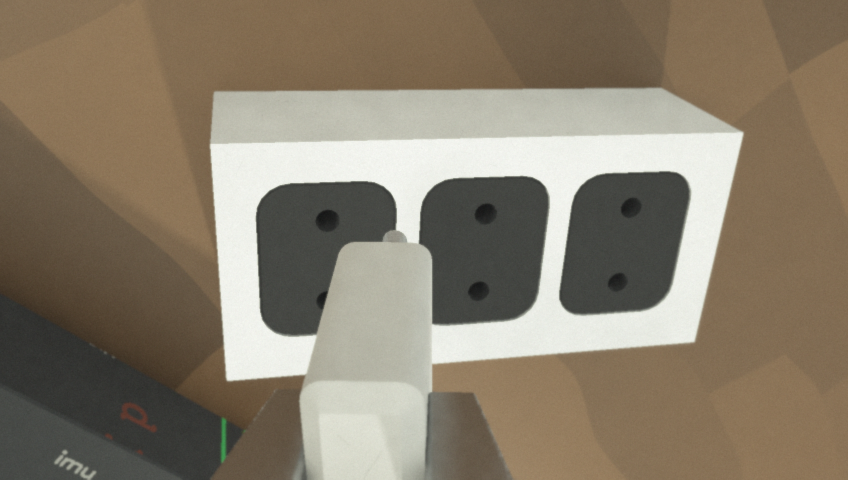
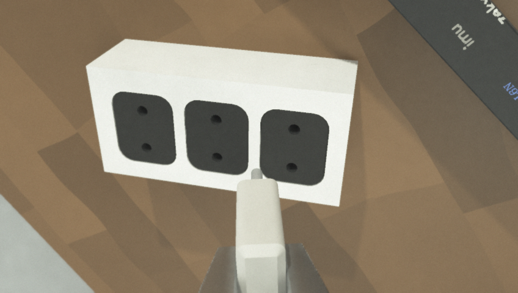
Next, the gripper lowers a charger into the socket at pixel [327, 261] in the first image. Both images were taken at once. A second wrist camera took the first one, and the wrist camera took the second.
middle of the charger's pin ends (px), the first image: [396, 286]
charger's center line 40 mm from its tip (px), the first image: [377, 434]
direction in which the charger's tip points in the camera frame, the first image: [0.04, -0.46, 0.89]
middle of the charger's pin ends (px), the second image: [257, 192]
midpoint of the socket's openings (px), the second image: [292, 149]
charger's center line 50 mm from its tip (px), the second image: [261, 285]
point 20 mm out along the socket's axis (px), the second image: [284, 174]
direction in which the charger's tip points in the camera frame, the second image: [-0.03, -0.49, 0.87]
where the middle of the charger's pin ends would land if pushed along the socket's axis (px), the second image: [269, 160]
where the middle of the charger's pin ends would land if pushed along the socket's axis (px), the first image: [374, 229]
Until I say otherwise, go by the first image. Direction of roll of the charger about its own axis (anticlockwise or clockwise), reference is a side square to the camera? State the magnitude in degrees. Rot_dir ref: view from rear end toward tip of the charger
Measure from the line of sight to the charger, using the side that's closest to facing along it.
anticlockwise, 7°
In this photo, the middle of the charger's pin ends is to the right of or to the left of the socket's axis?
right
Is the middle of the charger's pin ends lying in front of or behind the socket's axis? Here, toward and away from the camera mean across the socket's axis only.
in front
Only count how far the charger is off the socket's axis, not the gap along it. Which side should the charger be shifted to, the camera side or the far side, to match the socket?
The far side, 4.1 mm.
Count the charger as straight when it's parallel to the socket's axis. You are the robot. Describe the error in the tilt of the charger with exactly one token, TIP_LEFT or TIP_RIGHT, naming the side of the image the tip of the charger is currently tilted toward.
TIP_RIGHT
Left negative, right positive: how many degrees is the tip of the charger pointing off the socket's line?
14°
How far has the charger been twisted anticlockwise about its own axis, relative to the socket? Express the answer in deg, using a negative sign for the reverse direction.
3
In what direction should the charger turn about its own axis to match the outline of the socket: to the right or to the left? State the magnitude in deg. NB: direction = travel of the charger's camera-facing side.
right, 3°
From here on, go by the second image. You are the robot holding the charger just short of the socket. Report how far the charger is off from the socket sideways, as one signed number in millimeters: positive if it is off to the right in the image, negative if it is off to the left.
-7.8 mm
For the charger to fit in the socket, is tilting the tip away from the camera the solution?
No
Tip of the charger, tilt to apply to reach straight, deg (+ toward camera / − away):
5°
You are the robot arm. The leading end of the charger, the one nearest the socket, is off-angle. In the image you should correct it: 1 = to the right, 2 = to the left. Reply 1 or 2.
1
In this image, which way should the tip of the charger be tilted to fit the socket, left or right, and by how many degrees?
Right, 13 degrees
